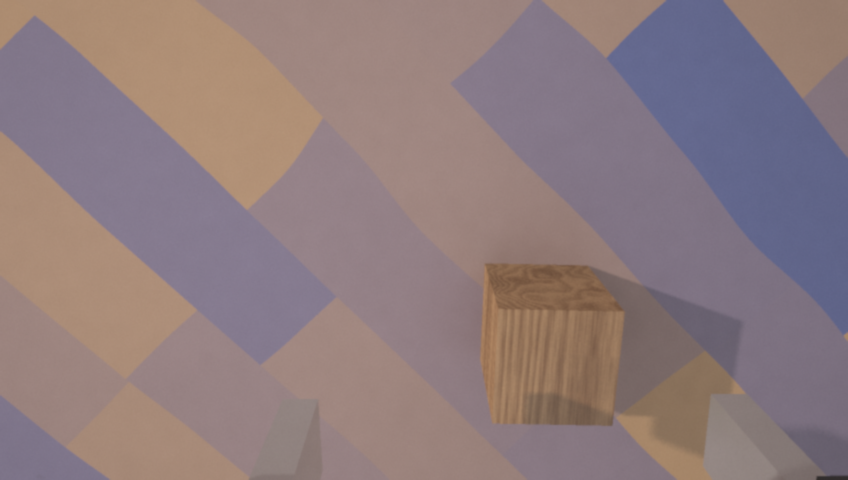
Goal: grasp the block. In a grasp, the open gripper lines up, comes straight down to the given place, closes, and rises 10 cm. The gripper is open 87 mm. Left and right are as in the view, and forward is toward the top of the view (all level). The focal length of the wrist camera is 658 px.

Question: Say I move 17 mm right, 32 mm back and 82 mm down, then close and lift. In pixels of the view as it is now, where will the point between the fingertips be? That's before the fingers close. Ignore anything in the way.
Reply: (525, 385)

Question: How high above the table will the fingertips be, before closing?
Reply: 12 mm

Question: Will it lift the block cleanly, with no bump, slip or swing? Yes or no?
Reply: Yes

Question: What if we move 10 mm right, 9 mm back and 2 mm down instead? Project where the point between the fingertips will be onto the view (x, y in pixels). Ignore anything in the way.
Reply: (554, 459)

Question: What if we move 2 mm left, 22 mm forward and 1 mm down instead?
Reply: (505, 337)

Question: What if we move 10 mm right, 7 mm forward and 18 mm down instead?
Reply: (545, 366)
